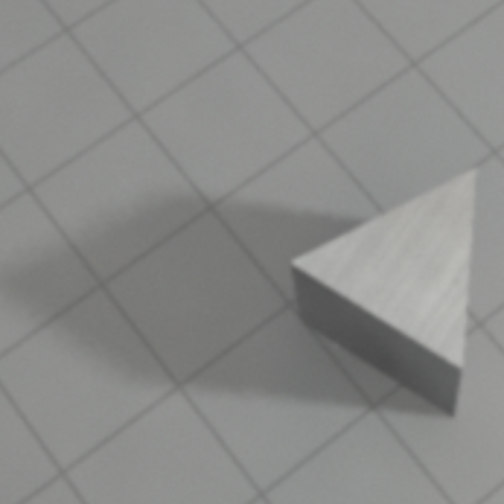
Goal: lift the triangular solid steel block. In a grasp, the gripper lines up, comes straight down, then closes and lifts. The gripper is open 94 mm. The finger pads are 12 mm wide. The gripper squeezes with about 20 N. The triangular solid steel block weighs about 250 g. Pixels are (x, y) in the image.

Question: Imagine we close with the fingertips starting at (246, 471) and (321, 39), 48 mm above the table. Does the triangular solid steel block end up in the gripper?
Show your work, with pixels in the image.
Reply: Way in: clear.
Between the pads: nothing. They close 10 mm short of it.
Answer: No
